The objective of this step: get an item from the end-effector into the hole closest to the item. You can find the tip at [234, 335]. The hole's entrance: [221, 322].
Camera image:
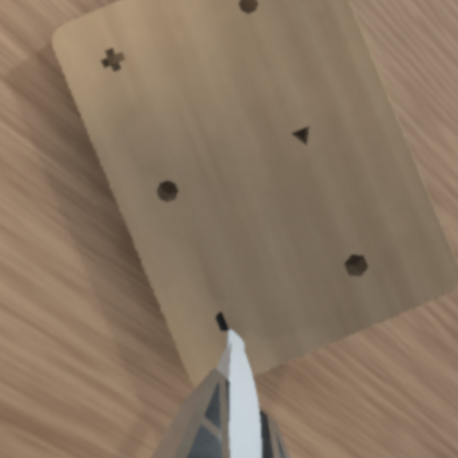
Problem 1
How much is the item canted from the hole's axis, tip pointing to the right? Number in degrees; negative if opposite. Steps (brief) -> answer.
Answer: Tip at [234, 335]
20 mm back along its center line: [233, 412]
If it were straight, that would be at [233, 412]
The difference has a component of 0.0 px to the left
At about 5.95 px/mm, that's 0.0 / 5.95 = 0.0 mm
Its back end leans asin(0.0 / 20) = 0° that way
Answer: 0
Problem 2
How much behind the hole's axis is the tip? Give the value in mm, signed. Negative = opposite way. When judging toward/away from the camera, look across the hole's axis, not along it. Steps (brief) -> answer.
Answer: Tip at [234, 335], hole at [221, 322]
Gap along the axis ≈ 0.2 mm
Pushed straight in, it lands at [234, 334]
Its miss has a component of 11.6 px away from the viewer
Scale that way ≈ 4.82 px/mm
Offset = 11.6 / 4.82 = 2.4 mm
Answer: 2.4
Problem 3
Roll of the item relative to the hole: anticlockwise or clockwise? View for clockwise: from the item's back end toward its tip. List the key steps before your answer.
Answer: Across its tip, its midline runs from [229, 330] to [239, 339]
Matched to the hole, that would run from [232, 329] to [236, 340]
So it's rolled about 26° anticlockwise
Answer: Anticlockwise
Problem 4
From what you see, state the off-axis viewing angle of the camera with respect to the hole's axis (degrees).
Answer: 32 degrees
